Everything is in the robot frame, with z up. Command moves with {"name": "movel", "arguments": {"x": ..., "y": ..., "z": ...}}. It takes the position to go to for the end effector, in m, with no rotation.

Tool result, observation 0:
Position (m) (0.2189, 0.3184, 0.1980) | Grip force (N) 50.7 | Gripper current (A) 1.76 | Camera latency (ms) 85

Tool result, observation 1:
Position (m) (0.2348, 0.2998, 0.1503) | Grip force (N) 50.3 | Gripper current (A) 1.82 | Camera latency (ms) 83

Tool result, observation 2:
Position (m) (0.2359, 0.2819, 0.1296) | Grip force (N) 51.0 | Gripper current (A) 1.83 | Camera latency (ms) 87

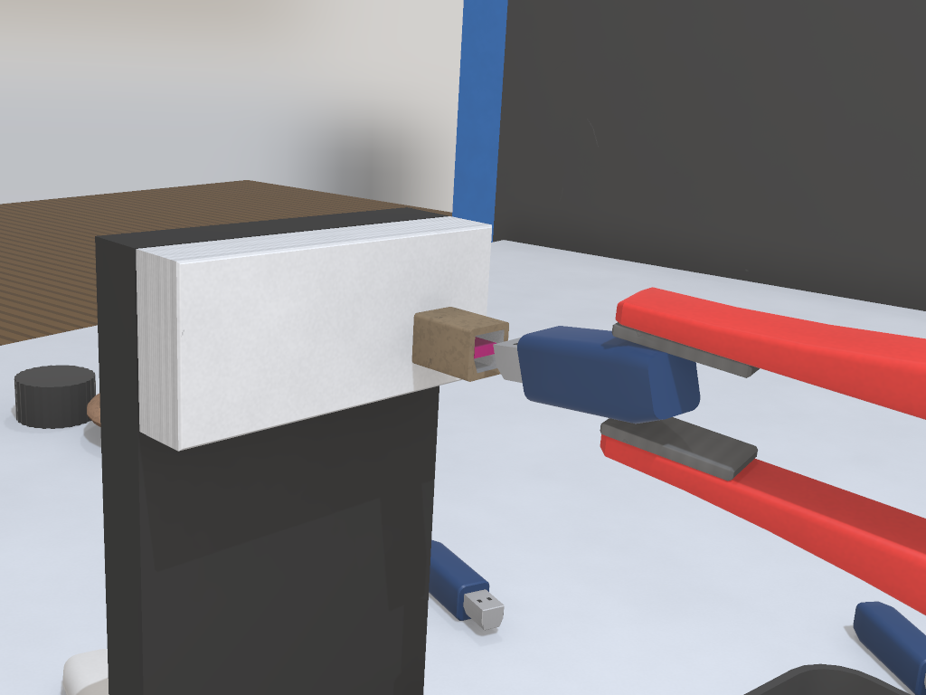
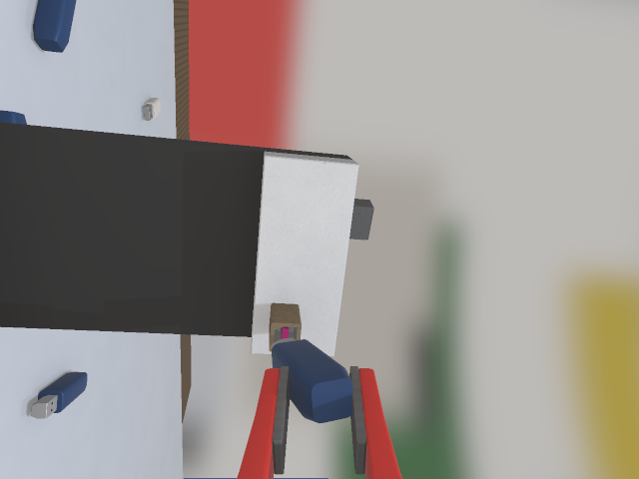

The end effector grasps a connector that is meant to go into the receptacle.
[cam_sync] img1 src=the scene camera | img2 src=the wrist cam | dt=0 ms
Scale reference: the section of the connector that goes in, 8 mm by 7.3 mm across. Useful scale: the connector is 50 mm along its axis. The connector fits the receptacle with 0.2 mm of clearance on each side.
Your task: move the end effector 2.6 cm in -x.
{"name": "movel", "arguments": {"x": 0.2099, "y": 0.2819, "z": 0.1296}}
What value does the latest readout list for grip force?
51.0 N
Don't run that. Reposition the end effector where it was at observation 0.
{"name": "movel", "arguments": {"x": 0.2189, "y": 0.3184, "z": 0.1980}}
